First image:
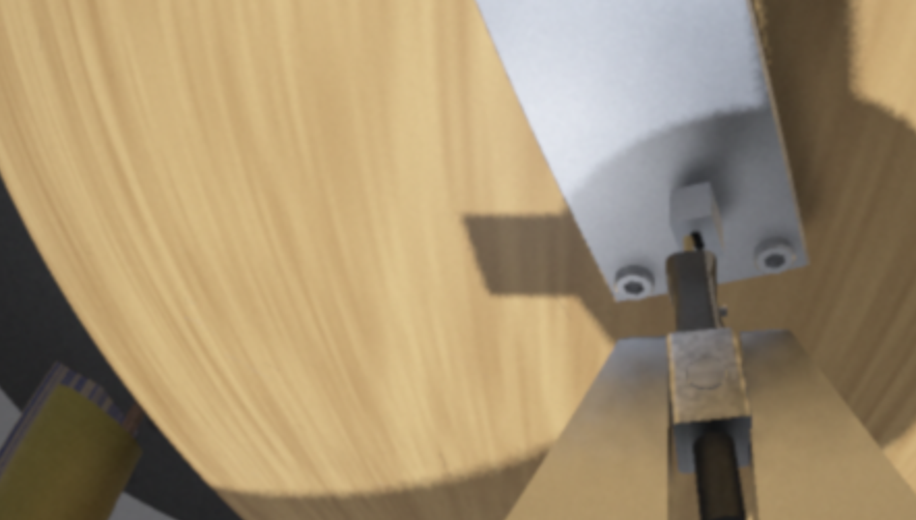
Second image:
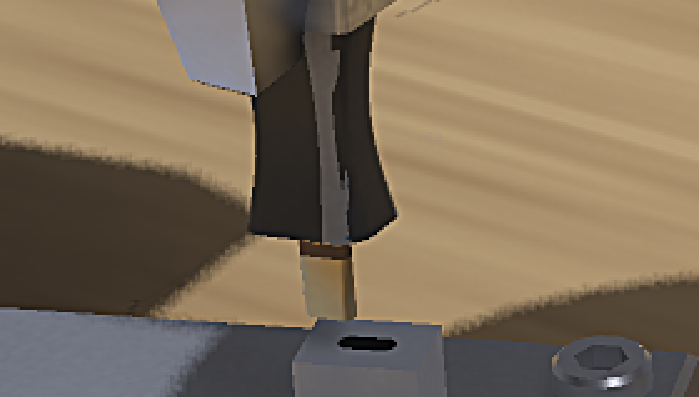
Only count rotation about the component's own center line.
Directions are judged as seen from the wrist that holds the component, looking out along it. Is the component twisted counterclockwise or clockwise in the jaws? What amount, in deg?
0°
